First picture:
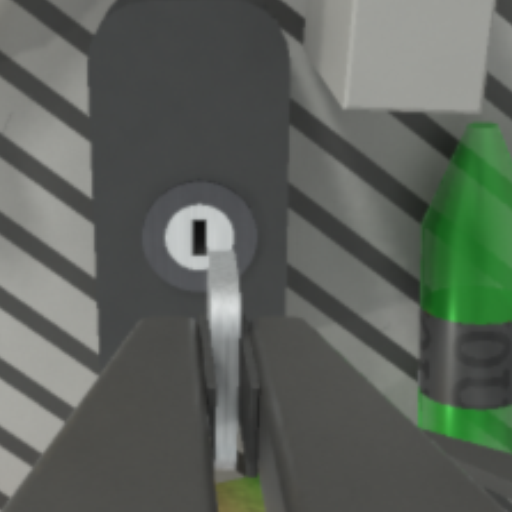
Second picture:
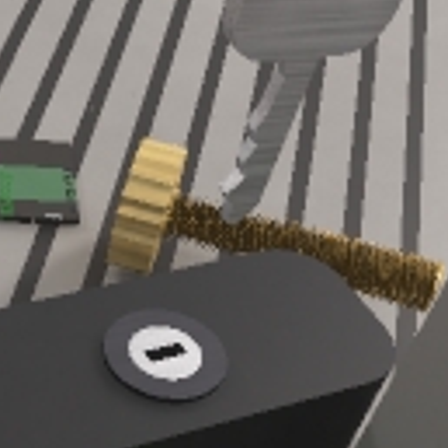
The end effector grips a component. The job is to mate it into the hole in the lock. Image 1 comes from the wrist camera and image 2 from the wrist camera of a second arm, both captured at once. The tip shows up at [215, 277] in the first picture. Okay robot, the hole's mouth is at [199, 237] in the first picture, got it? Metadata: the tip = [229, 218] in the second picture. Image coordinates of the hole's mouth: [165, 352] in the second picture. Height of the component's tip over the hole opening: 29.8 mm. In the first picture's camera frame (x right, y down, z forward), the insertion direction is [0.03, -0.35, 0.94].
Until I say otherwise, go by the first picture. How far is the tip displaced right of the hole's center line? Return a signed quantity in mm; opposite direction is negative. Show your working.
Tip at [215, 277], hole at [199, 237]
Gap along the axis ≈ 29.8 mm
Pushed straight in, it lands at [211, 225]
Its miss has a component of 12.4 px right
Scale that way ≈ 5.34 px/mm
Offset = 12.4 / 5.34 = 2.3 mm
So: 2.3
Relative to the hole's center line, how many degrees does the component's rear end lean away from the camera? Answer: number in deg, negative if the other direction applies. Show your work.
Tip at [215, 277]
50 mm back along its center line: [223, 384]
If it were straight, that would be at [225, 410]
The difference has a component of 25.1 px towards the camera
At about 7.4 px/mm, that's 25.1 / 7.4 = 3.4 mm
Its rear end leans asin(3.4 / 50) = 4° that way, so its tip points away from the camera
So: -4
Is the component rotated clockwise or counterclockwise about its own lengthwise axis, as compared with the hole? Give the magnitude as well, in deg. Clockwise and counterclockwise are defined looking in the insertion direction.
Clockwise, 1 degree
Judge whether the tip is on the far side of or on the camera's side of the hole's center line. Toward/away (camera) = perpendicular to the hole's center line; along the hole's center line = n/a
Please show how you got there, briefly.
The first picture: tip at [215, 277], hole at [199, 237]
The second picture: tip at [229, 218], hole at [165, 352]
Let g be the gap along the axis, d the offset away from the first picture's camera, and s the offset to the right in the first picture
s ≈ 2.3 mm
In the first picture it looks 6.7 mm out along the axis: 0.29 g + 0.96 d - 0.02 s = 6.7
In the second picture it looks 21.9 mm out along the axis: 0.74 g - 0.46 d - 0.49 s = 21.9
Solving: g = 29.9 mm, d = -2.0 mm
So: Camera's side
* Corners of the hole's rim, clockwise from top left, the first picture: [191, 219], [207, 218], [207, 255], [192, 256]
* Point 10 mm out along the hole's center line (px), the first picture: [200, 253]
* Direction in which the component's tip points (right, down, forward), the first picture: [0.03, -0.28, 0.96]
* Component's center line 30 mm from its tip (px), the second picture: [303, 31]
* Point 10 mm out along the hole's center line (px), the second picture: [178, 309]
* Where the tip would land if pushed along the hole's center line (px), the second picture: [182, 358]
